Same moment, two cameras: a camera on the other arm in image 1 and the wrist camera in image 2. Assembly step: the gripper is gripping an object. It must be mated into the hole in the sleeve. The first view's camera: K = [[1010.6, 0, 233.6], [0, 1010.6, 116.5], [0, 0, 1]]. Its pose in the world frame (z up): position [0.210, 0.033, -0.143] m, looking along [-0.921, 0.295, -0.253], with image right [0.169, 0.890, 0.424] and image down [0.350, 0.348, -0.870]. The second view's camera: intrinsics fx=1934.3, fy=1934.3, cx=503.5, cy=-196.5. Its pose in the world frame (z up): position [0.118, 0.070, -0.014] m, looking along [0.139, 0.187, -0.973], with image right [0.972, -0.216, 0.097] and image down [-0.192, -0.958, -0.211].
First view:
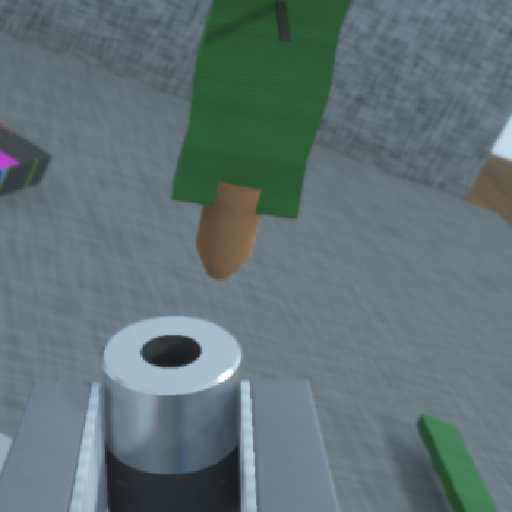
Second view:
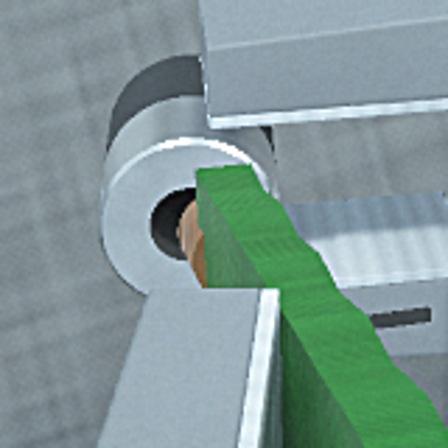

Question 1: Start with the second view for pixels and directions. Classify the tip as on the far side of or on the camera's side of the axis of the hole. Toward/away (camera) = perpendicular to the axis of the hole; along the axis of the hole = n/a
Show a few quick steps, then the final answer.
The second view: tip at (210, 220), hole at (189, 224)
The first view: tip at (217, 272), hole at (171, 351)
Let g be the gap along the axis, d the offset away from the second view's camera, and s the offset to the right in the second view
s ≈ 1.9 mm
In the second view it looks -0.4 mm out along the axis: 0.42 g + 0.91 d - 0.01 s = -0.4
In the first view it looks 8.5 mm out along the axis: 0.85 g + 0.05 d - 0.53 s = 8.5
Solving: g = 11.5 mm, d = -5.7 mm
=> camera's side
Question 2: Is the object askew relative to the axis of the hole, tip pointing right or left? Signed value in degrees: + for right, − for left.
-8
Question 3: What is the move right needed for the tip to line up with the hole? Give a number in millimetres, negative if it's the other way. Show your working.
Tip at (210, 220), hole at (189, 224)
Gap along the axis ≈ 11.5 mm
Pushed straight in, it lands at (210, 166)
Its miss has a component of 20.2 px right
Scale that way ≈ 10.87 px/mm
Offset = 20.2 / 10.87 = 1.9 mm
=> -1.9
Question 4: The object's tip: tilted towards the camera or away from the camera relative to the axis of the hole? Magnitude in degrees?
away, 11°
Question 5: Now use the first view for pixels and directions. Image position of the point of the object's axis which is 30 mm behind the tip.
(271, 33)
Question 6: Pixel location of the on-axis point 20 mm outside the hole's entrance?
(167, 197)
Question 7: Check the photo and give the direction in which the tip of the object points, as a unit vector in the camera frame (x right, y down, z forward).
[-0.19, 0.87, 0.45]
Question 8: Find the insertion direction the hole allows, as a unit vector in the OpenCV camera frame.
[0.00, 0.95, 0.33]
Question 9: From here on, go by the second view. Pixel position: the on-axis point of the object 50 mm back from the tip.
(321, 410)
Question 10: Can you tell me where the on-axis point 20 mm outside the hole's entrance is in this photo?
(187, 327)
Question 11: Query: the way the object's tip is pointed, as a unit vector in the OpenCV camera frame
[-0.28, -0.03, 0.96]
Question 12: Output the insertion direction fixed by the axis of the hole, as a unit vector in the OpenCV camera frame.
[-0.15, -0.22, 0.96]
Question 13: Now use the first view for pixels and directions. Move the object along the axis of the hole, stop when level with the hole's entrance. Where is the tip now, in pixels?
(218, 360)
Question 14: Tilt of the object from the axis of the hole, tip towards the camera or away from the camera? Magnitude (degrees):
away, 9°
